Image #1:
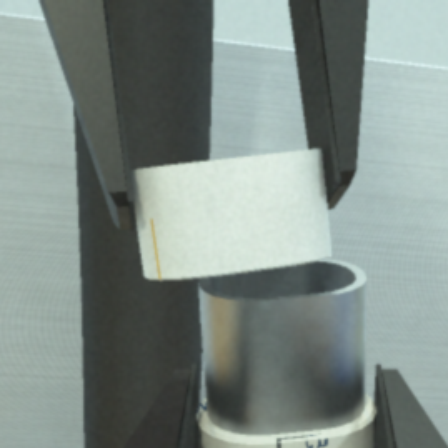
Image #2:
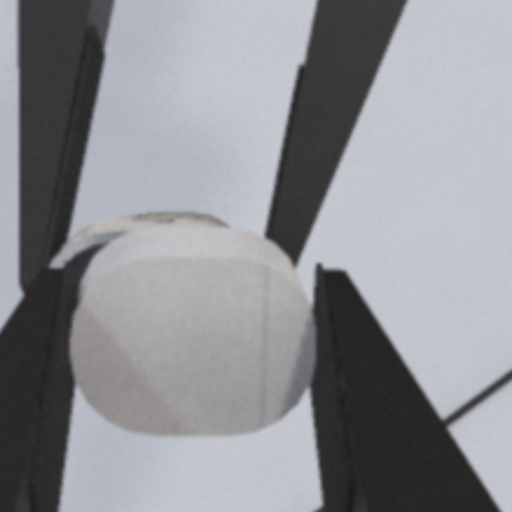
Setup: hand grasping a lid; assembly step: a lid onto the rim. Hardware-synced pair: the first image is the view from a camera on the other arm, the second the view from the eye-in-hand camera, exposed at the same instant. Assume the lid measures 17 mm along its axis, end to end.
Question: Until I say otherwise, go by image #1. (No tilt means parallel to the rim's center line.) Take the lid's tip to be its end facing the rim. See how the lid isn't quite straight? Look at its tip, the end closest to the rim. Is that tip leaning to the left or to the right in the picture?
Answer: Right
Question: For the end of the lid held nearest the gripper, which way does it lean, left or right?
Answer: left
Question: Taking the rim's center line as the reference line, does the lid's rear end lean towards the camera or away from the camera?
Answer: Away
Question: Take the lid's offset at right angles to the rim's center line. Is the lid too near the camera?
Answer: Yes
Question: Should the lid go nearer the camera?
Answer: No
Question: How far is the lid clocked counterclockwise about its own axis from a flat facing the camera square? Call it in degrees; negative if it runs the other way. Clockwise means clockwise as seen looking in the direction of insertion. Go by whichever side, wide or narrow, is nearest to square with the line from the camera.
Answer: 6
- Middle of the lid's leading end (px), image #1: (238, 265)
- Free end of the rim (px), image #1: (282, 278)
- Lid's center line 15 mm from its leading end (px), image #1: (226, 170)
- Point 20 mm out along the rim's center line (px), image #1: (279, 154)
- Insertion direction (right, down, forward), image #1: [0.02, 0.90, 0.43]
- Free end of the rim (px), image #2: (139, 307)
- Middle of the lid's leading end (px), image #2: (190, 310)
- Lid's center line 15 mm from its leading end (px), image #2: (193, 344)
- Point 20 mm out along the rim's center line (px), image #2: (128, 320)
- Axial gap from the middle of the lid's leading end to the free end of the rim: 2.7 mm
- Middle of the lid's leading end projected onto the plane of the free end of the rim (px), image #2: (191, 308)
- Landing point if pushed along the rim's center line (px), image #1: (239, 281)
